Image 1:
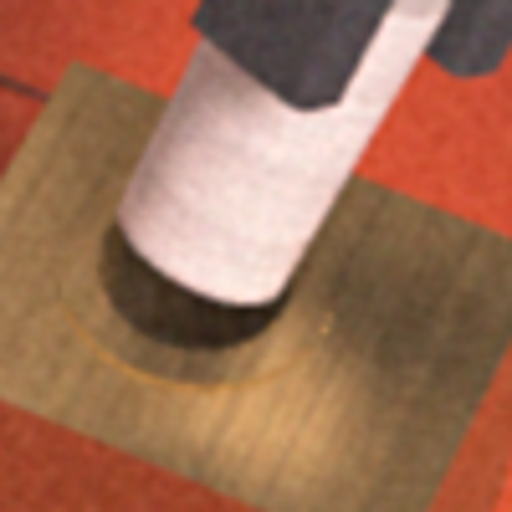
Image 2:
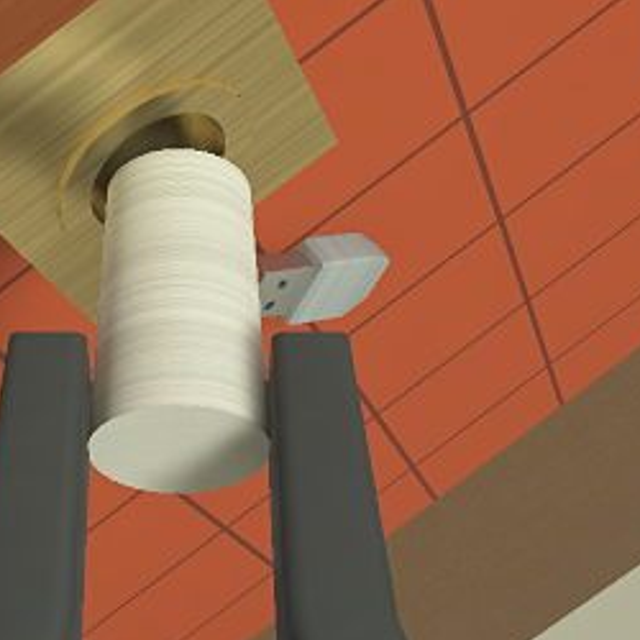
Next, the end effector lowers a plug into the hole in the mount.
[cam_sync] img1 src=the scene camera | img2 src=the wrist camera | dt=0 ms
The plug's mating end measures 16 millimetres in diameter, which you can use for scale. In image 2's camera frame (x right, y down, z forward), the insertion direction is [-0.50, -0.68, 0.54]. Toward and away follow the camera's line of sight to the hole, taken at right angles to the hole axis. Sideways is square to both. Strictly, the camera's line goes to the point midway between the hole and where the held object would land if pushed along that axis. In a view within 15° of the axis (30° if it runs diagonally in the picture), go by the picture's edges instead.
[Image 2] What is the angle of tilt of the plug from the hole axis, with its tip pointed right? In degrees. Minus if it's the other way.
28
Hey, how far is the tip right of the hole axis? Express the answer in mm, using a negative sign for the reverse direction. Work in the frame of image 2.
0.2
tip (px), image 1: (199, 245)
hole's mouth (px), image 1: (195, 271)
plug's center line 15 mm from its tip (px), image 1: (276, 103)
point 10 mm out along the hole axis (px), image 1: (206, 199)
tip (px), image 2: (179, 195)
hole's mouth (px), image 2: (159, 173)
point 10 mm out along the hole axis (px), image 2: (207, 236)
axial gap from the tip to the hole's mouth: 3.9 mm
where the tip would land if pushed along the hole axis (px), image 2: (160, 171)
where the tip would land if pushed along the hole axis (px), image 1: (195, 273)
